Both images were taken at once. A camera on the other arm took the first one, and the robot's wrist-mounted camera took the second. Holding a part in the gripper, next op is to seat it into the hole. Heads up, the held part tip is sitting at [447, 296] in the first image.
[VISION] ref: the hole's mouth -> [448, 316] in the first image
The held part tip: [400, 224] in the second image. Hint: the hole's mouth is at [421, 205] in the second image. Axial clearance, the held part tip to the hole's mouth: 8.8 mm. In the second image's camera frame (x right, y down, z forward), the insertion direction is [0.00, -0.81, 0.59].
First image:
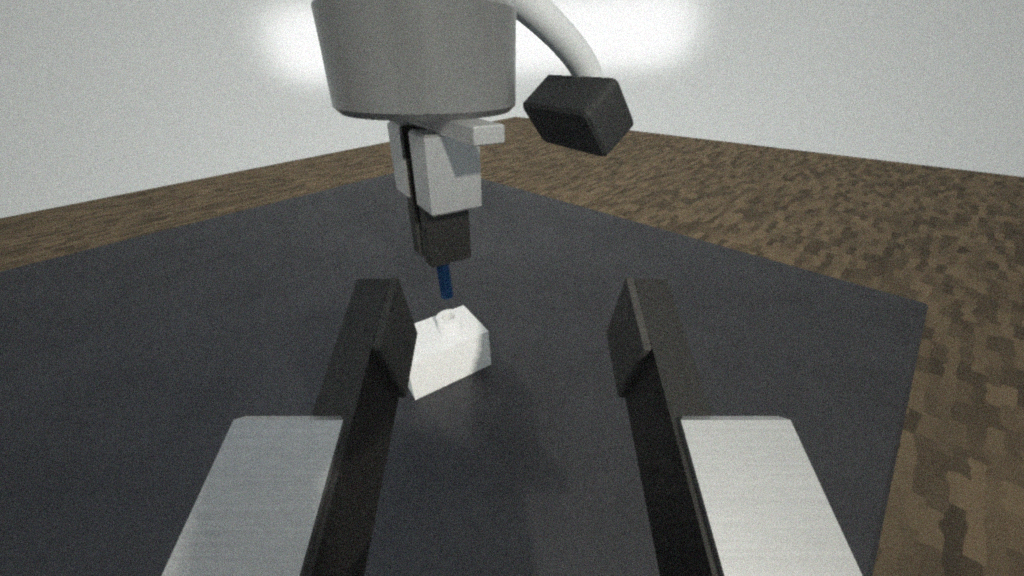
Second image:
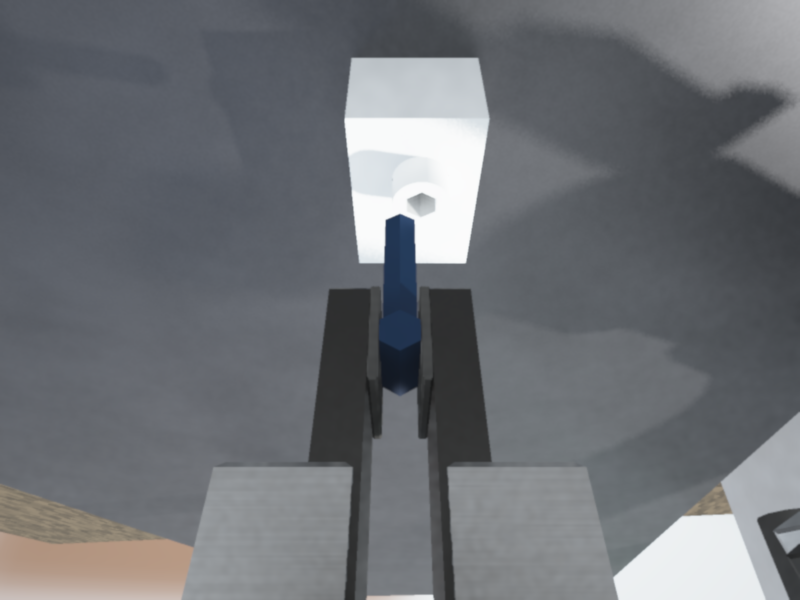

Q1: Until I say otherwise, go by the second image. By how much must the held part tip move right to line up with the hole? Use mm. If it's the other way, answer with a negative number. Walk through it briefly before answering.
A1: Tip at [400, 224], hole at [421, 205]
Gap along the axis ≈ 8.8 mm
Pushed straight in, it lands at [400, 195]
Its miss has a component of 21.0 px left
Scale that way ≈ 4.53 px/mm
Offset = 21.0 / 4.53 = 4.6 mm
Final answer: 4.6

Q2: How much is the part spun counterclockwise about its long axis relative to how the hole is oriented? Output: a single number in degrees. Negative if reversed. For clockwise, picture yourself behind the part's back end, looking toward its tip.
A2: 0

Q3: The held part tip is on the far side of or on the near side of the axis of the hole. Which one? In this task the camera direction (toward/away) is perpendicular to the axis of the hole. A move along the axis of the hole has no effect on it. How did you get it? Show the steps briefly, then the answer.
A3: The second image: tip at [400, 224], hole at [421, 205]
The first image: tip at [447, 296], hole at [448, 316]
Let g be the gap along the axis, d the offset away from the second image's camera, and s the offset to the right in the second image
s ≈ -4.6 mm
In the second image it looks 3.6 mm out along the axis: 0.68 g + 0.73 d + 0.02 s = 3.6
In the first image it looks 10.4 mm out along the axis: 0.81 g - 0.21 d - 0.54 s = 10.4
Solving: g = 8.9 mm, d = -3.3 mm
Final answer: near side
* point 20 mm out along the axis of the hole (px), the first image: [443, 284]
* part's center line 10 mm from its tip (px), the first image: [445, 280]
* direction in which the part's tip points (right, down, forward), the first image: [0.04, 0.84, 0.53]
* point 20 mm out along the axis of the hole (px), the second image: [423, 274]
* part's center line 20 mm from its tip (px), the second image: [400, 302]
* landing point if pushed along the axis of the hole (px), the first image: [449, 310]

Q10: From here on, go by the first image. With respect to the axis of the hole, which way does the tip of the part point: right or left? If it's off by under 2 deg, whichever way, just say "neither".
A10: neither
